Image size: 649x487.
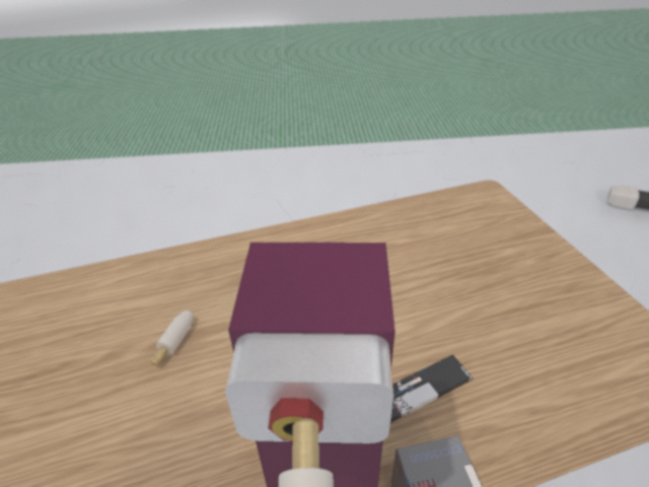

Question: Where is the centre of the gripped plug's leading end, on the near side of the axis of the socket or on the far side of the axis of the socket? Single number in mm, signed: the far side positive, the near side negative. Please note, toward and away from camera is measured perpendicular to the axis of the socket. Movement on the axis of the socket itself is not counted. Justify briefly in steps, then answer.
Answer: Leading end at [305, 421], socket at [295, 429]
Gap along the axis ≈ 2.2 mm
Pushed straight in, it lands at [306, 412]
Its miss has a component of 17.0 px to the near side
Scale that way ≈ 2.27 px/mm
Offset = 17.0 / 2.27 = 7.5 mm
=> -7.5

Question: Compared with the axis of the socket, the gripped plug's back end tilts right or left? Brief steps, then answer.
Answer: Leading end at [305, 421]
10 mm back along its center line: [305, 470]
If it were straight, that would be at [302, 468]
The difference has a component of 4.0 px right
At about 4.89 px/mm, that's 4.0 / 4.89 = 0.8 mm
Its back end leans asin(0.8 / 10) = 5° that way, so its leading end points left
=> right

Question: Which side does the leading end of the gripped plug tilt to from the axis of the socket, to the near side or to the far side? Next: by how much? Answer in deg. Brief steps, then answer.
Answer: Leading end at [305, 421]
10 mm back along its center line: [305, 470]
If it were straight, that would be at [302, 468]
The difference has a component of 3.3 px to the far side
At about 2.22 px/mm, that's 3.3 / 2.22 = 1.5 mm
Its back end leans asin(1.5 / 10) = 9° that way, so its leading end points to the near side
=> near side, 9°
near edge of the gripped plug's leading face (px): [306, 418]
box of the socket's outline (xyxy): [282, 422, 308, 435]
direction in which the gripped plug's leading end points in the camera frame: [-0.03, -0.75, 0.66]
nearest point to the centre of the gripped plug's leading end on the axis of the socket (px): [294, 438]
